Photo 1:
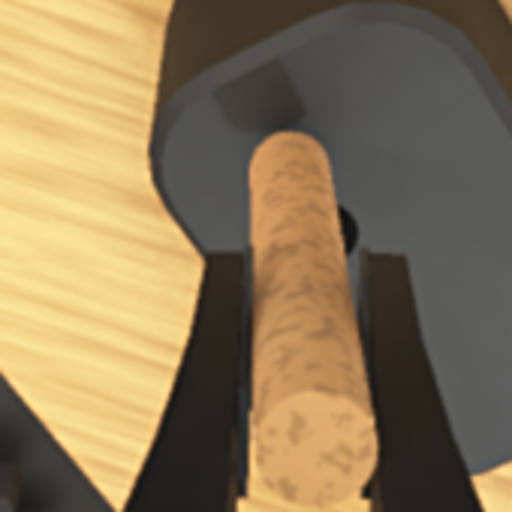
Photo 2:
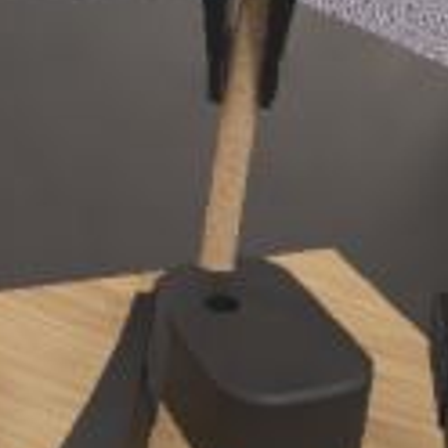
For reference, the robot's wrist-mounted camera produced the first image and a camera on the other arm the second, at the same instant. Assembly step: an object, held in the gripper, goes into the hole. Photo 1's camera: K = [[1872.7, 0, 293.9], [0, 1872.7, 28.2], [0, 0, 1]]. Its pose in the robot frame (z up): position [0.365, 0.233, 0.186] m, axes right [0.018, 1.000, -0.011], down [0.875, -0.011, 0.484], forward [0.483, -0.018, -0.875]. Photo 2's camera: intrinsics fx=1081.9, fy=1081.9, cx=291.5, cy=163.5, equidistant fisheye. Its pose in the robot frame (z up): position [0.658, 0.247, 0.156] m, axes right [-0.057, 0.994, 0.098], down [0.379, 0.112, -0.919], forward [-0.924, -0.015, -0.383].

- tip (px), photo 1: [289, 169]
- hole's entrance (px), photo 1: [318, 234]
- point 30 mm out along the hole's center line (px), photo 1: [319, 455]
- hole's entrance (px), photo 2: [221, 303]
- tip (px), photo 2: [216, 267]
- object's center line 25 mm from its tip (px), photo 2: [233, 151]
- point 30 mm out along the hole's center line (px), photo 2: [232, 170]
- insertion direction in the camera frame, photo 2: [-0.10, 0.92, 0.38]
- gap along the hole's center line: 3 mm
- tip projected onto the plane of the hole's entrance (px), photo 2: [215, 281]
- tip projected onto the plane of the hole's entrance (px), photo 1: [290, 150]
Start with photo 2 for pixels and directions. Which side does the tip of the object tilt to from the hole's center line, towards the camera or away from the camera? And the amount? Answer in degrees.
18° towards
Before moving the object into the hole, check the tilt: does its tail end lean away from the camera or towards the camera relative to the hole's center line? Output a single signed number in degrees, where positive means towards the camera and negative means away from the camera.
-18
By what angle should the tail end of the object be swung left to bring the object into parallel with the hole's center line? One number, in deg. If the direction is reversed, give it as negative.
4
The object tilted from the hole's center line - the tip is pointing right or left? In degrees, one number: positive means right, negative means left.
-4
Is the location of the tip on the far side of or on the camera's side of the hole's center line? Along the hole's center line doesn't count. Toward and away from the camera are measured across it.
far side
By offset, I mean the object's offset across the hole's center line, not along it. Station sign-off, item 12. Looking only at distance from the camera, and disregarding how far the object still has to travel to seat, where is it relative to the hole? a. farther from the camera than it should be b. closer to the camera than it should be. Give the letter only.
a
